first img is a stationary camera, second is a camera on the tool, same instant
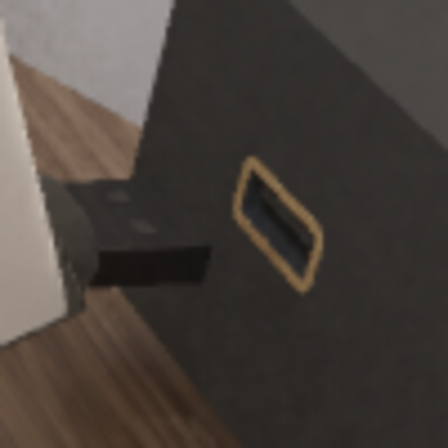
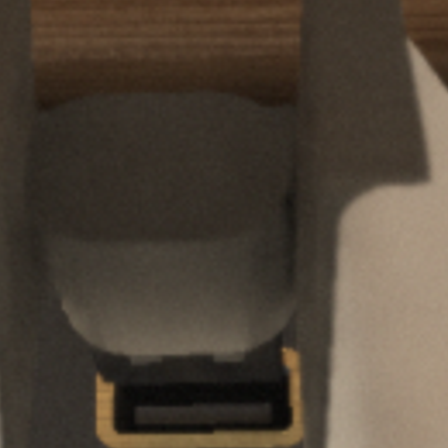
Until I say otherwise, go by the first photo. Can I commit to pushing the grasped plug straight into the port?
Yes. It's lined up and straight, so slide it straight in.
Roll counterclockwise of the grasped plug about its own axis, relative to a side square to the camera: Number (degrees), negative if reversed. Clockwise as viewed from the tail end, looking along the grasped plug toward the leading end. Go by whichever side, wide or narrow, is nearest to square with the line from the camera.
-34
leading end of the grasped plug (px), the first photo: (180, 229)
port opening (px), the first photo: (277, 223)
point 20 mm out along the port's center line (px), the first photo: (86, 233)
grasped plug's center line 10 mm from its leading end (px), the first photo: (83, 233)
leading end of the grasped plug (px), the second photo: (192, 352)
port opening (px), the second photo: (202, 399)
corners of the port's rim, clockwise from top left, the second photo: (113, 366), (291, 363), (292, 431), (112, 434)
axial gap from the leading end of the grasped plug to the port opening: 10.2 mm
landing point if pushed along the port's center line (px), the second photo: (202, 397)
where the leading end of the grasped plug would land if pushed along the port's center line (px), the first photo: (276, 224)
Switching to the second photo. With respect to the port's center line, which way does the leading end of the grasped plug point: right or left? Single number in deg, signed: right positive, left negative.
0
